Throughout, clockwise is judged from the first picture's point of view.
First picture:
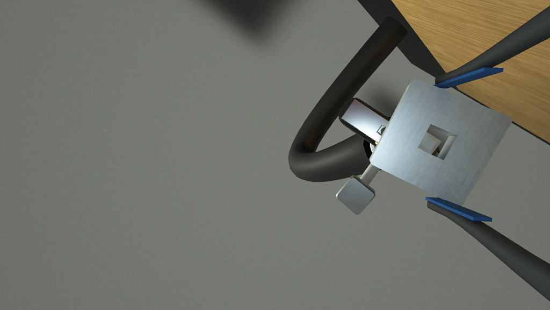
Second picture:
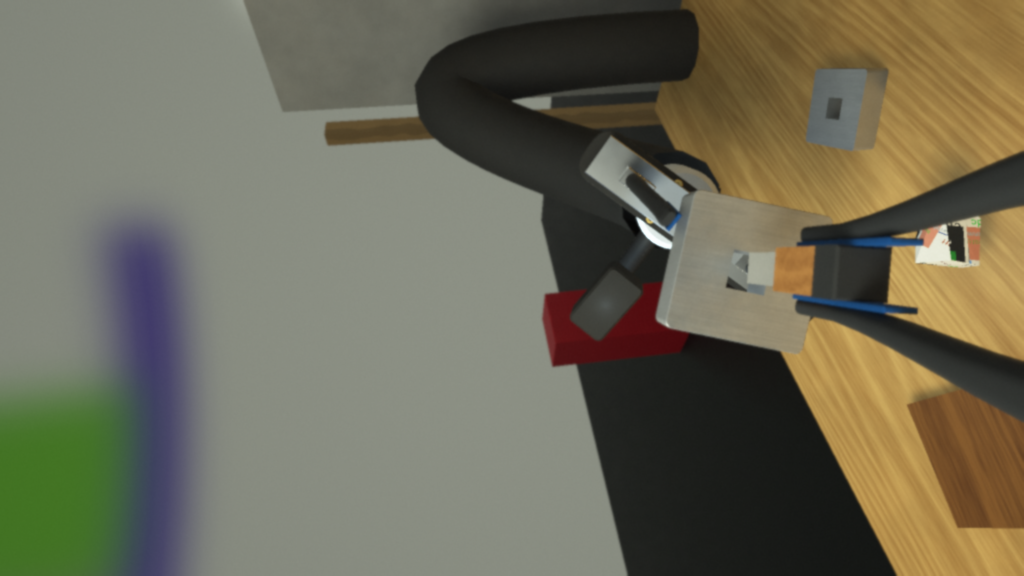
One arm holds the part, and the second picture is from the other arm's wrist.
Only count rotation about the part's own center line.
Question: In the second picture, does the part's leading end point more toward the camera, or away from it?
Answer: toward
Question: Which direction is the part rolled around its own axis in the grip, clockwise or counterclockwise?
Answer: clockwise
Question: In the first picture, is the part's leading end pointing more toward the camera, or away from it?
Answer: away
